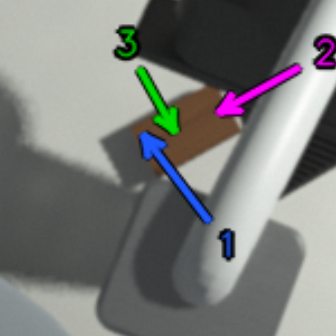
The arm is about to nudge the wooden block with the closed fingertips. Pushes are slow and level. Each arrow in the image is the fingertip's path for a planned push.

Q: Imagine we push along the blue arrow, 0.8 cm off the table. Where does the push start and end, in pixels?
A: From [207, 219] to [144, 136]

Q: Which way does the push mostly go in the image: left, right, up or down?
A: up

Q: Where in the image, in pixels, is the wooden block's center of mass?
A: [186, 130]

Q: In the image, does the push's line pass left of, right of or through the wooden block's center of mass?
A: Left of it

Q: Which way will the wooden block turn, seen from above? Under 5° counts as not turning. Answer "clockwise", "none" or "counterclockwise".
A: clockwise
